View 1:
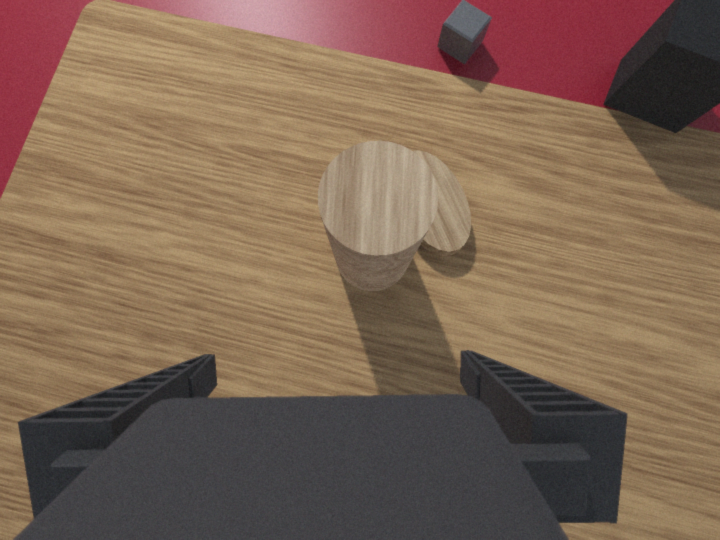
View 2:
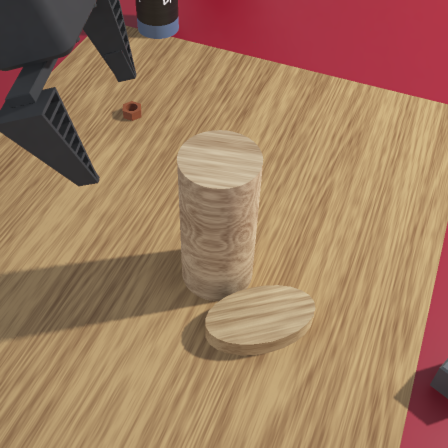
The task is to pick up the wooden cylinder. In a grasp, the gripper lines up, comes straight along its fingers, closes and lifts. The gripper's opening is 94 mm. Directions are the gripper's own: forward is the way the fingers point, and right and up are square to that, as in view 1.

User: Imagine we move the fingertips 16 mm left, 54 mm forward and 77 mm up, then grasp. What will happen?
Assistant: A finger hits the wooden cylinder on the way in.

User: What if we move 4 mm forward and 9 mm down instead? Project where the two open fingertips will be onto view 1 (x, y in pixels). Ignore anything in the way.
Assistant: (221, 387) and (457, 383)

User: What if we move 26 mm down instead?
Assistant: (221, 430) and (458, 427)

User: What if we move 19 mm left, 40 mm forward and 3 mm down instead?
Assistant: (205, 343) and (399, 340)

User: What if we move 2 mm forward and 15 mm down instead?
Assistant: (221, 404) and (458, 400)

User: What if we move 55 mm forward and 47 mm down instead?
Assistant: (258, 411) and (433, 408)

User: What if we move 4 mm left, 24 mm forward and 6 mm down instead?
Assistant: (228, 361) and (438, 358)

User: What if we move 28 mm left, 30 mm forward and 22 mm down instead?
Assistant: (182, 389) and (383, 386)
